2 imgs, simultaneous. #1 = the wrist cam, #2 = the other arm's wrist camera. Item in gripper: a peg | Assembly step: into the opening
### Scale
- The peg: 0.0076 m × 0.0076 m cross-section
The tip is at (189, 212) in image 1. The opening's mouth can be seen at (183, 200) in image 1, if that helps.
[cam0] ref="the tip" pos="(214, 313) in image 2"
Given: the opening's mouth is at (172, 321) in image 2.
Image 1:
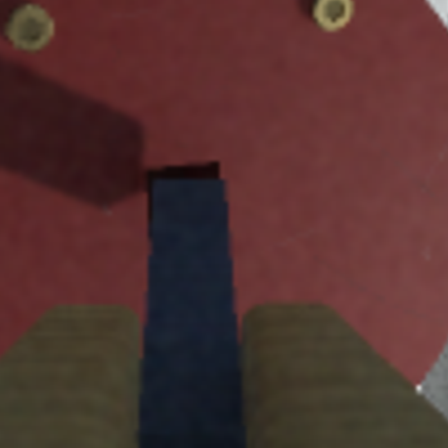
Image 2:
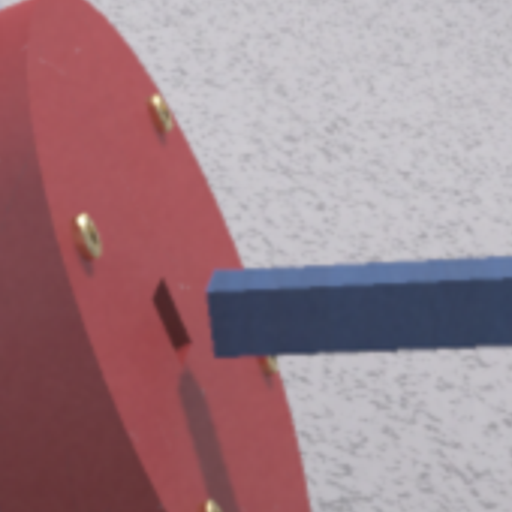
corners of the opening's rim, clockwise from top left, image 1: (146, 168), (219, 161), (218, 231), (147, 239)
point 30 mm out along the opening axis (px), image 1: (276, 310)
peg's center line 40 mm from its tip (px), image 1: (191, 392)
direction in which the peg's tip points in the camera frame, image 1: [-0.03, -0.43, 0.90]
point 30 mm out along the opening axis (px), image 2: (430, 232)
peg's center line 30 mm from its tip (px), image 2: (496, 301)
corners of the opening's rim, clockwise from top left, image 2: (162, 275), (192, 342), (181, 367), (151, 298)
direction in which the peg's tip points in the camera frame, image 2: [-0.94, 0.09, 0.32]
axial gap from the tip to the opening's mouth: 4.8 mm
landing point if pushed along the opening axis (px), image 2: (173, 327)
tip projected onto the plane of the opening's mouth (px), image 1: (177, 197)
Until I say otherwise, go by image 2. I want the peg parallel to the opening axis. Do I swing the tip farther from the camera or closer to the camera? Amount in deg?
farther, 4°
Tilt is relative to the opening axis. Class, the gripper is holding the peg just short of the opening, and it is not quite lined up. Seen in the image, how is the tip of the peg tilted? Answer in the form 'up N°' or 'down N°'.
up 16°
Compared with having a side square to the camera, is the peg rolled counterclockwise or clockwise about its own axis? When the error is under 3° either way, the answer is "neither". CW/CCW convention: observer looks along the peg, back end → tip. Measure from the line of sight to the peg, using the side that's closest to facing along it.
counterclockwise
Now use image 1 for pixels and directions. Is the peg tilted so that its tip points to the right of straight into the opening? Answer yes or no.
yes
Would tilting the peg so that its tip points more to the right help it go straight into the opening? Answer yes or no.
no
